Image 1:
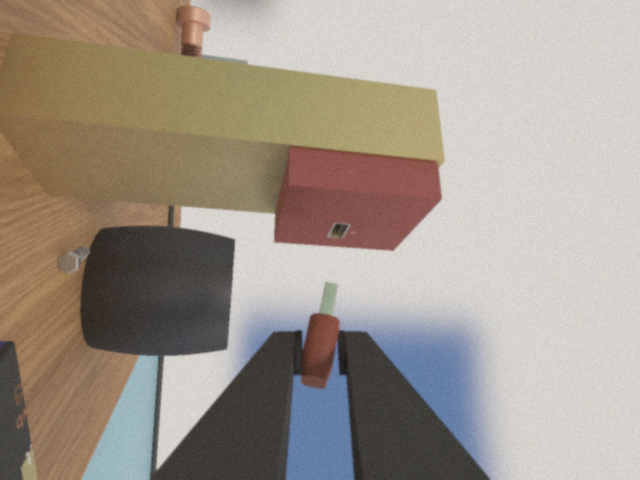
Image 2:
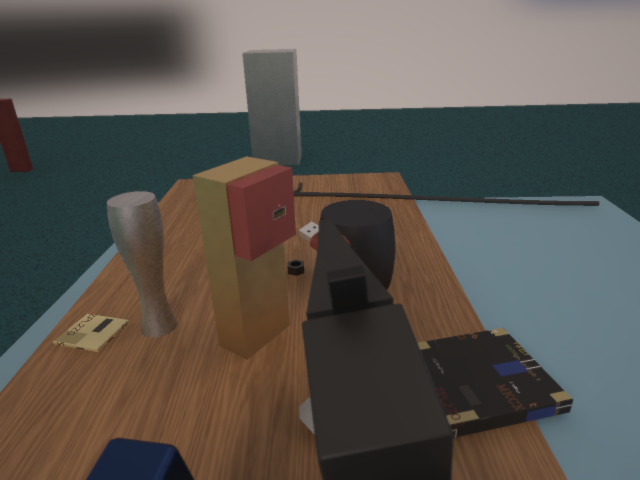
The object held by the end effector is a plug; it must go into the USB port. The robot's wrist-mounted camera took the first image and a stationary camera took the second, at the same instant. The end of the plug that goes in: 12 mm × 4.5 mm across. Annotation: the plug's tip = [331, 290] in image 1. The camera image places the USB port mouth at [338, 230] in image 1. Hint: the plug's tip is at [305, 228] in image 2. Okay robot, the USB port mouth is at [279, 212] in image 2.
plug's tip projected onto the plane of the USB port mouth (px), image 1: [330, 225]
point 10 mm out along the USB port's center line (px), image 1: [339, 256]
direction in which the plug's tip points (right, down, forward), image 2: [-0.74, -0.45, 0.50]
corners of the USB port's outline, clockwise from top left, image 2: [273, 212], [285, 206], [285, 213], [273, 219]
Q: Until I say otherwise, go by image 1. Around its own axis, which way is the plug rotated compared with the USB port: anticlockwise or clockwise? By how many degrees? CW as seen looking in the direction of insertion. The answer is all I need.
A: anticlockwise, 11°
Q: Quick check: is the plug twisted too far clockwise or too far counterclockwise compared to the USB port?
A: counterclockwise
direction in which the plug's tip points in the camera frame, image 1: [0.19, -0.84, 0.50]
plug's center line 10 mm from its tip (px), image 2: [316, 235]
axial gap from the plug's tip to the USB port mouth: 24.2 mm
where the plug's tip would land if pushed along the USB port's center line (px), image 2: [275, 220]
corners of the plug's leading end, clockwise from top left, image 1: [325, 281], [338, 283], [337, 298], [324, 296]
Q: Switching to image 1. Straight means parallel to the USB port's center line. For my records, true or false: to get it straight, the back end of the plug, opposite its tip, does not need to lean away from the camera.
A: False
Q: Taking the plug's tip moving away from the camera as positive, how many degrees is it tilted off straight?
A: 9°
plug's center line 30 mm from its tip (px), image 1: [314, 377]
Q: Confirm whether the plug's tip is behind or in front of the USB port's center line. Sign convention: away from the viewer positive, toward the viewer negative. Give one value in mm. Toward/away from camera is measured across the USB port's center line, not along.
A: -5.0
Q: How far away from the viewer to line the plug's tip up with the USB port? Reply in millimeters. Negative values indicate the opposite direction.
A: +5.0
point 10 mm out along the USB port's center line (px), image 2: [291, 215]
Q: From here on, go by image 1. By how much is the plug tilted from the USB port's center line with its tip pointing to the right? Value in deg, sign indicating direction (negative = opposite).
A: +11
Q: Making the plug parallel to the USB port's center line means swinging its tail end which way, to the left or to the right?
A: right
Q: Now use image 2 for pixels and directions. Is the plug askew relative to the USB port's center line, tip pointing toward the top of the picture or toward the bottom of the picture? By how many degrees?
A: up, 14°
